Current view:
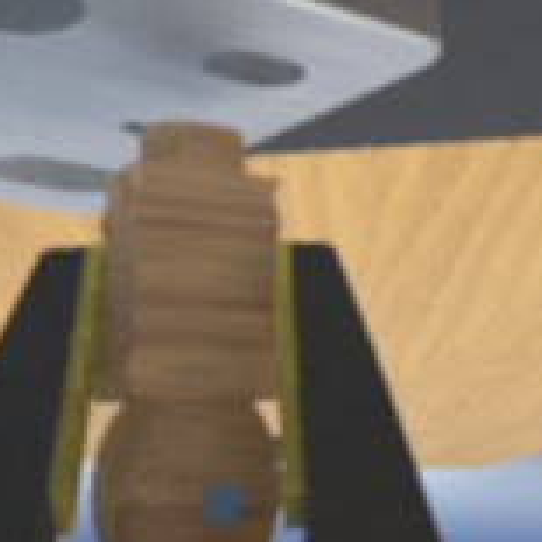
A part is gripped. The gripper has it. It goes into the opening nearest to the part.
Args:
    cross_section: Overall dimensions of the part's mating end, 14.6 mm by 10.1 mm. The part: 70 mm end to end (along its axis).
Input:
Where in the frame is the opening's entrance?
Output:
[254, 69]
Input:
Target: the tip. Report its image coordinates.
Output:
[192, 133]
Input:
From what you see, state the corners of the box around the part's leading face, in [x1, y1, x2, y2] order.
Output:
[142, 120, 241, 145]
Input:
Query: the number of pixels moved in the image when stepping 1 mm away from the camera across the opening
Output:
2.8
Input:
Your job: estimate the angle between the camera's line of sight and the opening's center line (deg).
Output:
69
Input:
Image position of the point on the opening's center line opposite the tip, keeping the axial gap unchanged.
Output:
[253, 120]
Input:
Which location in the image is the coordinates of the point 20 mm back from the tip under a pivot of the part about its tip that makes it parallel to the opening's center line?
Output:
[183, 294]
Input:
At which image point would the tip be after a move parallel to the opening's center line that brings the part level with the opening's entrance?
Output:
[195, 83]
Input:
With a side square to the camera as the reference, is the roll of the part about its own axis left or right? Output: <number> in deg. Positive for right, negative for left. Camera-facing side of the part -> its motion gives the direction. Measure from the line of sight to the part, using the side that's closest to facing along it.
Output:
28
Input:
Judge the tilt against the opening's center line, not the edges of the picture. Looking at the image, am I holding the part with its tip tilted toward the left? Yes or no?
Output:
Yes
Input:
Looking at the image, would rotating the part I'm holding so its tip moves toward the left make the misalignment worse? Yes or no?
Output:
Yes
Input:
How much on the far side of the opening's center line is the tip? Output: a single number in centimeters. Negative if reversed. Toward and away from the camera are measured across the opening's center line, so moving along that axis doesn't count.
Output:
0.59
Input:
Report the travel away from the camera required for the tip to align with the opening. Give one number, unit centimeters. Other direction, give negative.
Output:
-0.59
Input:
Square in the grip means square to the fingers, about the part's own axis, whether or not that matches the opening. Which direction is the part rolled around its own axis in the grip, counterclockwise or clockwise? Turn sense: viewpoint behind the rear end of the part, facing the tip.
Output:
Clockwise
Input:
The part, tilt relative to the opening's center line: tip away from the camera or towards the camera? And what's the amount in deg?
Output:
2 deg towards
